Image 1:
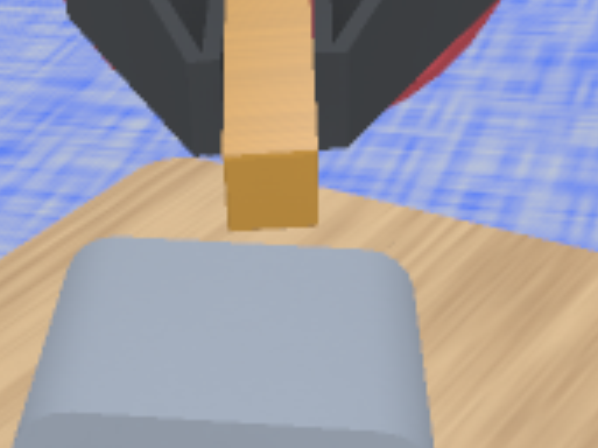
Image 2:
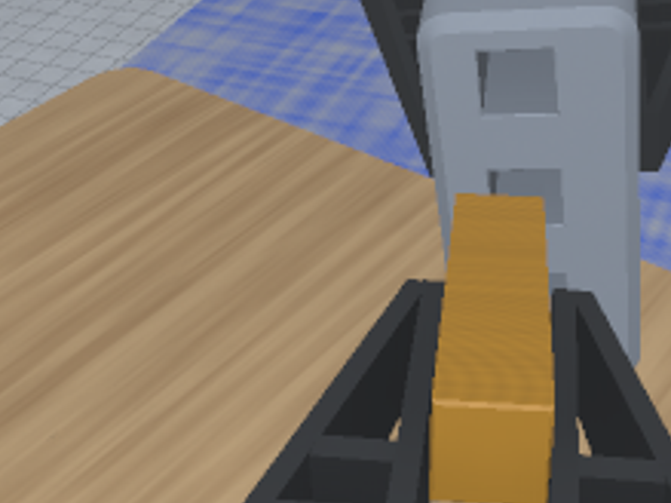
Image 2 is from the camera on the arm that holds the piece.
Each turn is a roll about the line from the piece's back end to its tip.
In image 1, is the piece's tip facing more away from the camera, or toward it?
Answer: toward
